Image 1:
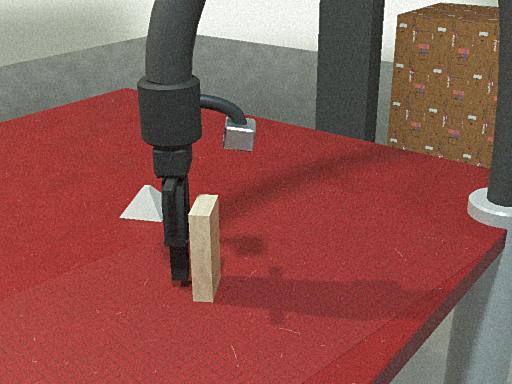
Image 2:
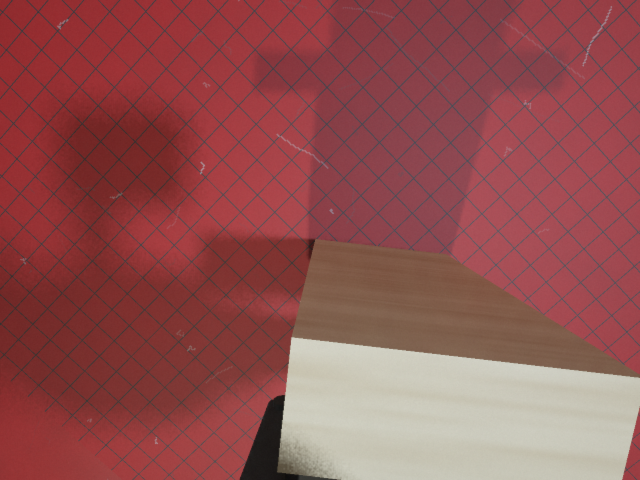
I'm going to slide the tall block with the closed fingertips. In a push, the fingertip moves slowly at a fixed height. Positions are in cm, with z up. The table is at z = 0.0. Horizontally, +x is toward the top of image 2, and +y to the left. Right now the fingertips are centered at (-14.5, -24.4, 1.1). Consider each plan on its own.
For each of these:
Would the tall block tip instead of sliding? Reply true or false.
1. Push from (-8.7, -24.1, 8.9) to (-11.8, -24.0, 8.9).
true
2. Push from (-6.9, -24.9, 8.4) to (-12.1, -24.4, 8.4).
true
